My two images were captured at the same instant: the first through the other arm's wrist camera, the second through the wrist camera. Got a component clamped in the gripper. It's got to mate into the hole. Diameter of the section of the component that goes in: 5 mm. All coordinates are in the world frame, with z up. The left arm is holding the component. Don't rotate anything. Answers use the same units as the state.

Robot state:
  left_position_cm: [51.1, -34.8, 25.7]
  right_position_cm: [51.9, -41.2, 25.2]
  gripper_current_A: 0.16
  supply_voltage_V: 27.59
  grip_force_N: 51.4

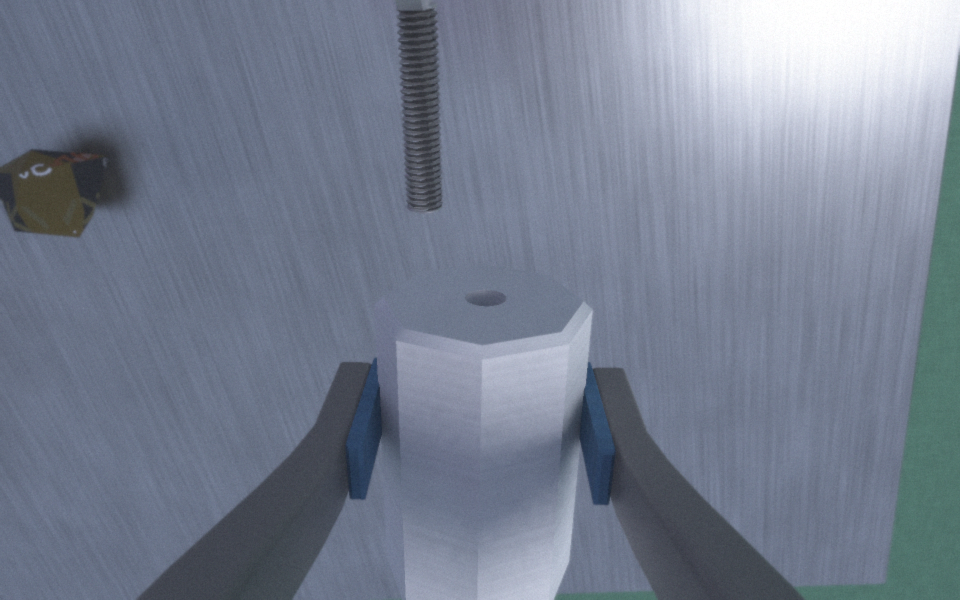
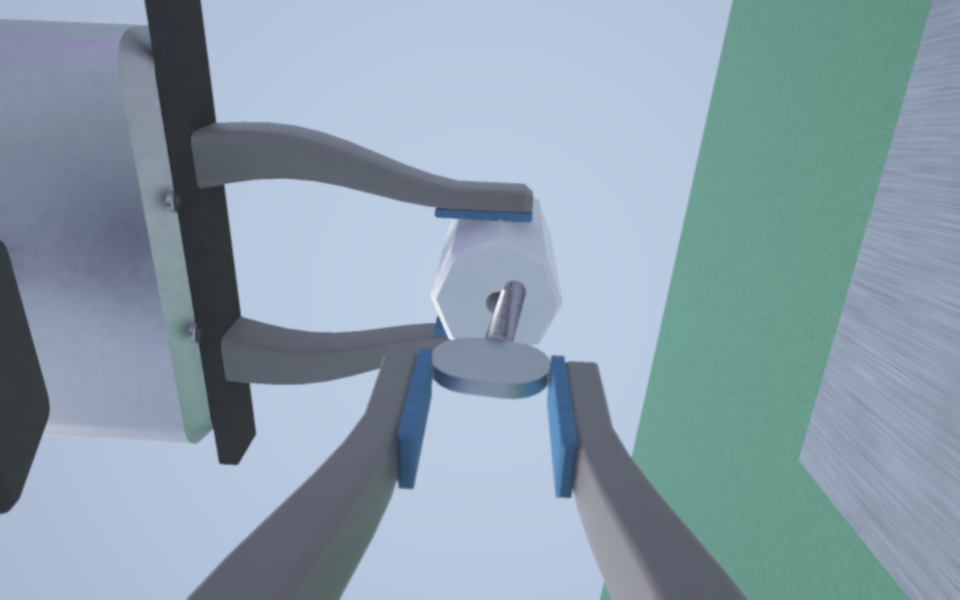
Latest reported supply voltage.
27.59 V
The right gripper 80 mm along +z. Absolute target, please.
[51.9, -41.2, 33.2]
